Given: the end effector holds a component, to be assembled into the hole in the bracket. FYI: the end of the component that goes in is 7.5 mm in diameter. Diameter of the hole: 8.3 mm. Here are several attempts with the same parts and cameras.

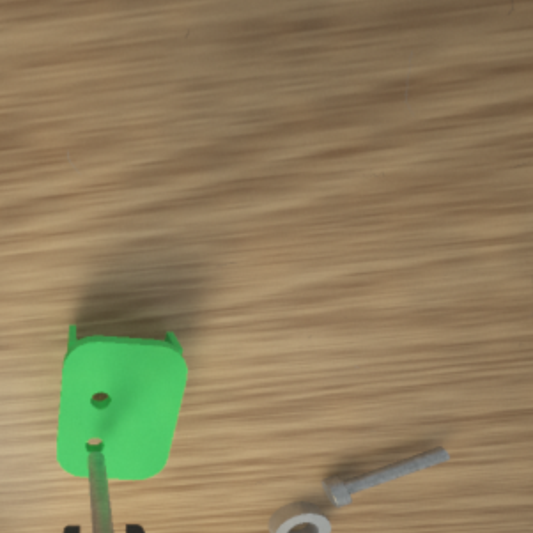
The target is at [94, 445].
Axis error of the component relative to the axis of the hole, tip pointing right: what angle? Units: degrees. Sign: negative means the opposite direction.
0
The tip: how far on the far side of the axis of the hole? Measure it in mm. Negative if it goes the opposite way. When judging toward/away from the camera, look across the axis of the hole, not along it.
0.0
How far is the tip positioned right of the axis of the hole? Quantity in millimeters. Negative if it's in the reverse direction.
0.0
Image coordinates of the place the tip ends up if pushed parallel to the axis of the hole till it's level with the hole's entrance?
[94, 445]
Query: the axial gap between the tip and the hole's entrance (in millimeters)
8.8 mm

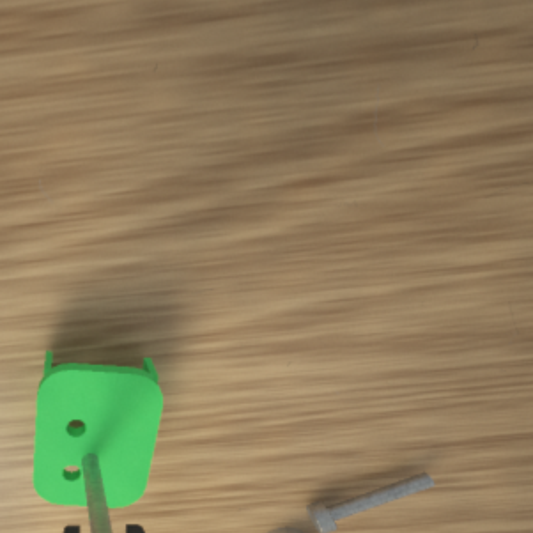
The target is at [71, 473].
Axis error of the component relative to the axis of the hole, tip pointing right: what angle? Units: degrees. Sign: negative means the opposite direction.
-3
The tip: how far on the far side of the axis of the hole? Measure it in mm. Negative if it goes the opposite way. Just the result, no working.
-7.3
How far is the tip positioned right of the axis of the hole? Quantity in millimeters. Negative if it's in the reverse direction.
8.2
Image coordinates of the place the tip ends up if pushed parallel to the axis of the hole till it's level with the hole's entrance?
[89, 459]
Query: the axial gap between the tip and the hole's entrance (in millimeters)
0.9 mm

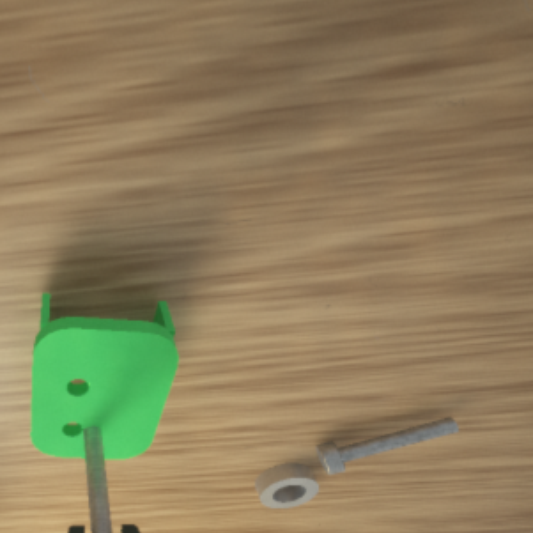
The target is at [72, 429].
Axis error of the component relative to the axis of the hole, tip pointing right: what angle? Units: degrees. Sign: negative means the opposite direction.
-2
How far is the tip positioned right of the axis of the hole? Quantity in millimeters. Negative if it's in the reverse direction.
7.9
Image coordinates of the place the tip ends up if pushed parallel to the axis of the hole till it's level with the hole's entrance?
[92, 429]
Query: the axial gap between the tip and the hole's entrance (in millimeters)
0.8 mm

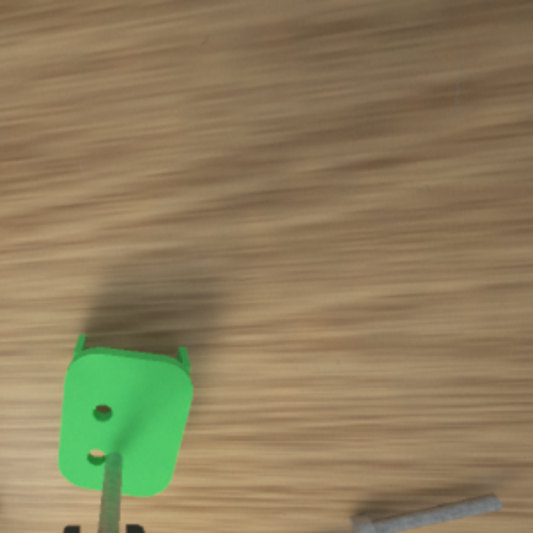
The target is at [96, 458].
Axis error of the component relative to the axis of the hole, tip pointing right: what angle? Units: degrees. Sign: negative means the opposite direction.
0
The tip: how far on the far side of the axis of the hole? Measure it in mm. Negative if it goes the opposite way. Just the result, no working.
-3.4
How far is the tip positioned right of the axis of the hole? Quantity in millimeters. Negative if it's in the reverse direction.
7.7
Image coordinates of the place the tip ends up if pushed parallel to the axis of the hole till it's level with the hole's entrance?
[114, 454]
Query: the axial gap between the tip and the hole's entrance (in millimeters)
3.5 mm

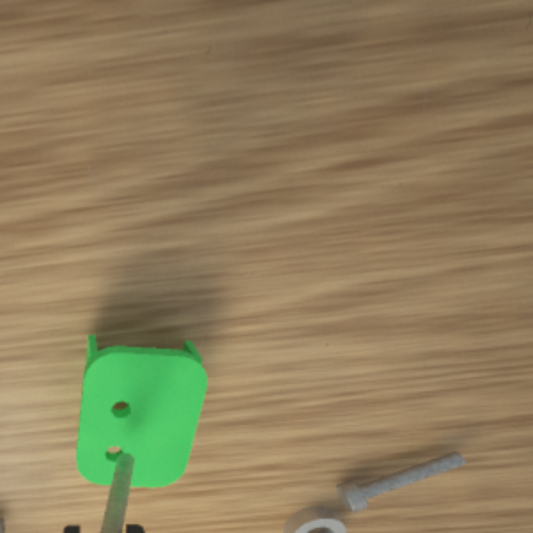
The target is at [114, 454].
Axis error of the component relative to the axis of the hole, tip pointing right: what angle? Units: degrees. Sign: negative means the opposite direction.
14
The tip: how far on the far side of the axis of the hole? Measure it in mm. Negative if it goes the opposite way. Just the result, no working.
-3.9
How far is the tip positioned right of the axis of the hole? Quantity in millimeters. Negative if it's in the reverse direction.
4.4
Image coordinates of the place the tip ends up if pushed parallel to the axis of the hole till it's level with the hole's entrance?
[123, 445]
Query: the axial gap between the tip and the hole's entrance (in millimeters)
10.0 mm

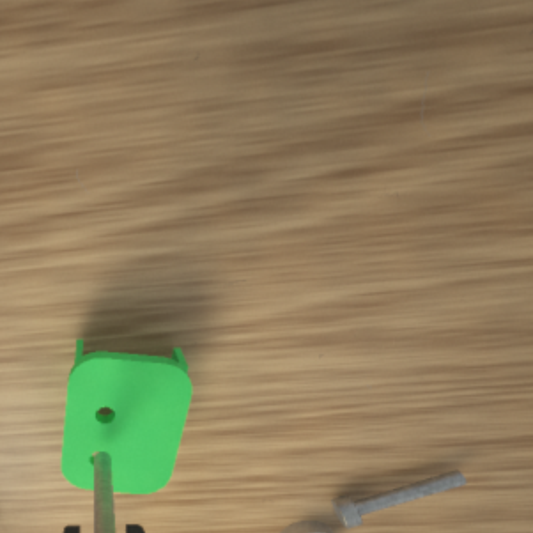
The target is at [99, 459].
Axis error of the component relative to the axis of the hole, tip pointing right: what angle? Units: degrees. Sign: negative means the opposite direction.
0
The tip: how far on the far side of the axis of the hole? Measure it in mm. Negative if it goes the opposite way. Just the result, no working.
-6.2
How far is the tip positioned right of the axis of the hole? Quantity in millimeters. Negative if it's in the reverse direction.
1.4
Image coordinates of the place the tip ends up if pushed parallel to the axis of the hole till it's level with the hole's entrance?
[102, 448]
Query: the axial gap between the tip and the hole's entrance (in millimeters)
7.4 mm

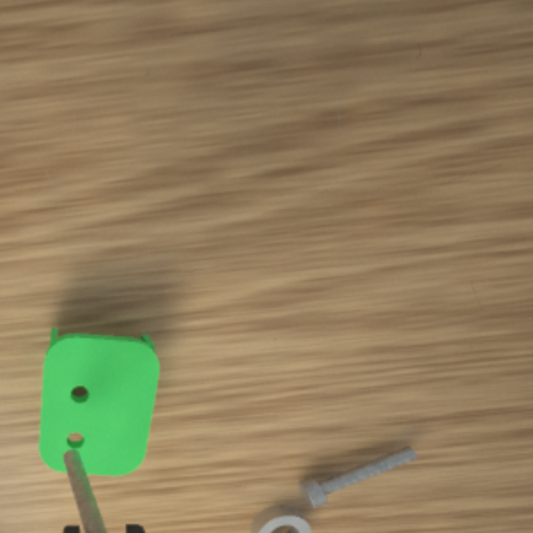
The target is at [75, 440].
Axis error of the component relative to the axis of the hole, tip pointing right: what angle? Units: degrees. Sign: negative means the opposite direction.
-11
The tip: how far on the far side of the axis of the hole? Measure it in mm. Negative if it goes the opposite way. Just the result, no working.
-3.7
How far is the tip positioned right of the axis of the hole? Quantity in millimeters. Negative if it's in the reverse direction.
-2.2
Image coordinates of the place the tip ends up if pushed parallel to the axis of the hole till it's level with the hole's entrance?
[70, 433]
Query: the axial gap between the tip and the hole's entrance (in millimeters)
19.7 mm

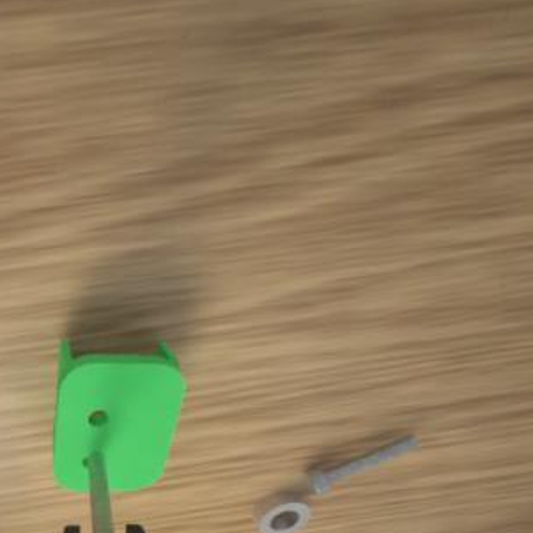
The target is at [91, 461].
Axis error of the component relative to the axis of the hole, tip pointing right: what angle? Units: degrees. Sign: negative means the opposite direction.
5
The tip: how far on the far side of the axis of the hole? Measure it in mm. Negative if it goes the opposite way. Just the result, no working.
-4.5
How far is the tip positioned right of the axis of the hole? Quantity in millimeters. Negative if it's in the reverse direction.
2.1
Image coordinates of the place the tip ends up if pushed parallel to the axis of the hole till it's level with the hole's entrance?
[94, 453]
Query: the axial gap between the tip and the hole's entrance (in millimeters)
3.3 mm
